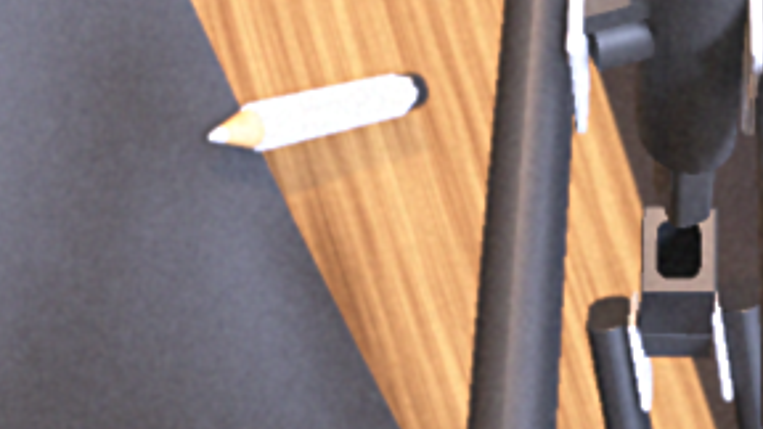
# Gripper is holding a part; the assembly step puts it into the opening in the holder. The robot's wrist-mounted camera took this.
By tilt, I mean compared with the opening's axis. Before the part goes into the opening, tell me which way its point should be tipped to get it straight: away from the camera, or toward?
Away
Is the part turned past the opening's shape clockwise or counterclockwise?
counterclockwise
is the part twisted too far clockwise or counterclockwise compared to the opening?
counterclockwise
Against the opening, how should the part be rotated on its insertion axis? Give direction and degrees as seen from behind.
Clockwise 21.0°
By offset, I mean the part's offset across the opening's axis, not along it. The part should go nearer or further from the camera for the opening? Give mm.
Further, 6.9 mm.
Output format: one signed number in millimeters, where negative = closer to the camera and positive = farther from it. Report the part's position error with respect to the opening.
-6.9
